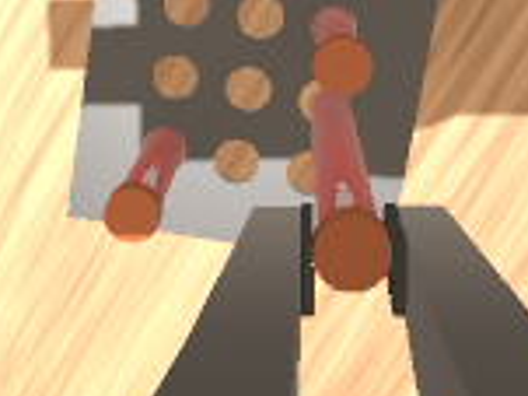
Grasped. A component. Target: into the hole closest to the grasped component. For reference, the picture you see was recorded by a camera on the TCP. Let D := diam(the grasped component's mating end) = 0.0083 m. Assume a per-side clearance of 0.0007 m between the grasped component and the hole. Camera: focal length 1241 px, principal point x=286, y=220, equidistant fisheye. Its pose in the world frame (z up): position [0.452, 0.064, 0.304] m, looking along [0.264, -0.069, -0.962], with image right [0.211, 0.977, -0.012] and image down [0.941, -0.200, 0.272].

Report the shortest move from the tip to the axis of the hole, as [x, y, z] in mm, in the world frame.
[1.6, -1.8, 0.0]
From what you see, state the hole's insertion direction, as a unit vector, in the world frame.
[0.00, 0.00, -1.00]
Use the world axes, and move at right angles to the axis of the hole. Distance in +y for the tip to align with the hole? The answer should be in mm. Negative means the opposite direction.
-1.8
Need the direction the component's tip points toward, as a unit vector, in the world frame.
[-0.01, -0.01, -1.00]
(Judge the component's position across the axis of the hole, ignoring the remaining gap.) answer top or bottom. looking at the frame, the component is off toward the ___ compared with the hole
top
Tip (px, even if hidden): x=330, y=107
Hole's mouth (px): x=321, y=102
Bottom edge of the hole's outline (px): x=321, y=124
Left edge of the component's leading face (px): x=311, y=107
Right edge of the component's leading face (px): x=348, y=108
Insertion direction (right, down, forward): [0.01, -0.27, 0.96]
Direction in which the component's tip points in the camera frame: [0.00, -0.28, 0.96]
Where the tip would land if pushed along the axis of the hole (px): x=328, y=93
